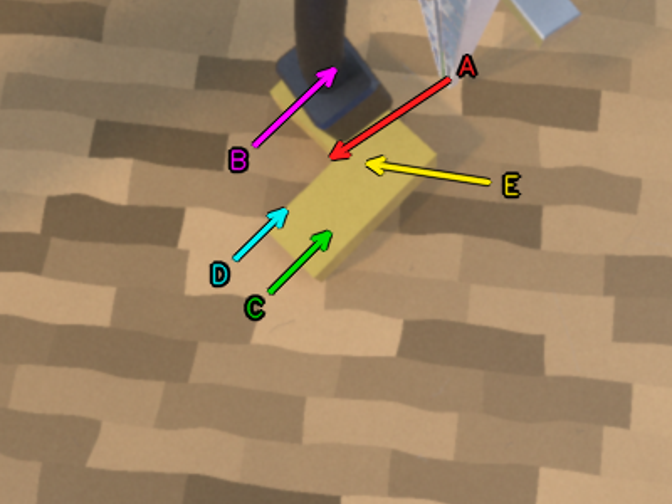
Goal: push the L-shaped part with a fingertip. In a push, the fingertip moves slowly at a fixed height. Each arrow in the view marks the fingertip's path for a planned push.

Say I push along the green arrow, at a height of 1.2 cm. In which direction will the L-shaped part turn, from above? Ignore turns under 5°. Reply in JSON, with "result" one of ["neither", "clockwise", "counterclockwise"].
{"result": "counterclockwise"}
